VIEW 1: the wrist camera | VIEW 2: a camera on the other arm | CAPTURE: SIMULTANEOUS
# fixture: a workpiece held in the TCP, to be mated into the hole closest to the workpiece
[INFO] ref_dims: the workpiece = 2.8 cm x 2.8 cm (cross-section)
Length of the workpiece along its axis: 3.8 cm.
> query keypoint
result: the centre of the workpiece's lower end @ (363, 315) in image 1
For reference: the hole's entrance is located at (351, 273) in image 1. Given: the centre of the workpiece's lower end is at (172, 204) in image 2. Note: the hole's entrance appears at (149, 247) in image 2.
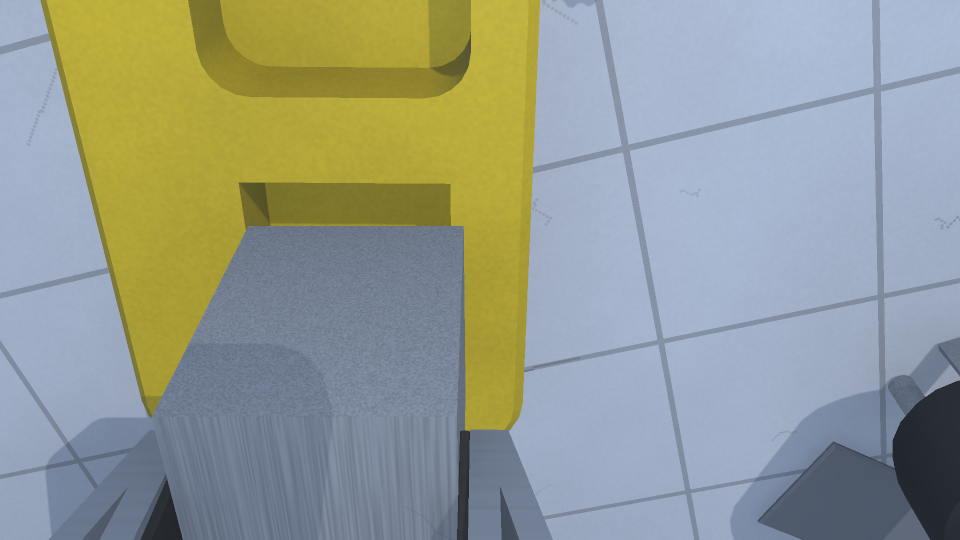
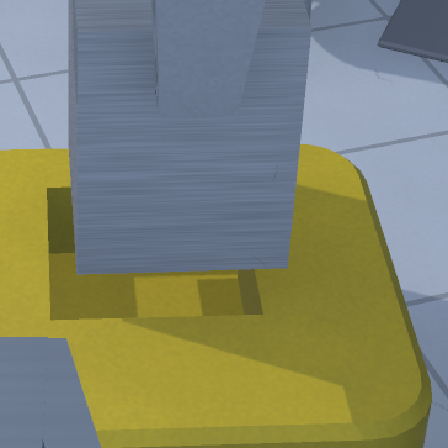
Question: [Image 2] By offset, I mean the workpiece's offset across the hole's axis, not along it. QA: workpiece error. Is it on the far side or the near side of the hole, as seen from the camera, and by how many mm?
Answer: Far side, 2.5 mm
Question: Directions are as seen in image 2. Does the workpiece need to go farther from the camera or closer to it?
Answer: Closer to the camera, by 2.5 mm.
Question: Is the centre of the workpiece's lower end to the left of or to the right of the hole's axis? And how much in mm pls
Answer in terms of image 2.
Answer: Right, 3.0 mm
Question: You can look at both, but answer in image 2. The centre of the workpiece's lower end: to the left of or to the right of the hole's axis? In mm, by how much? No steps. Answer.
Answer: Right, 3.0 mm
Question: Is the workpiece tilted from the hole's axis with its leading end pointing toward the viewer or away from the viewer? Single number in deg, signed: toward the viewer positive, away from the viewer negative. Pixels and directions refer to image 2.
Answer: 0
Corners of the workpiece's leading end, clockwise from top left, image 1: (248, 226), (463, 226), (465, 394), (275, 394)
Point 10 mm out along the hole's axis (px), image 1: (342, 312)
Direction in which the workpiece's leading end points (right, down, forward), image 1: [0.00, -0.51, 0.86]
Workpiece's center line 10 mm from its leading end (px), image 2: (175, 147)
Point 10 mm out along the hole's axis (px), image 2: (151, 191)
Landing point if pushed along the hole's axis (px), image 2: (170, 237)
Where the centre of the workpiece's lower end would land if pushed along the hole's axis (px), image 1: (368, 293)
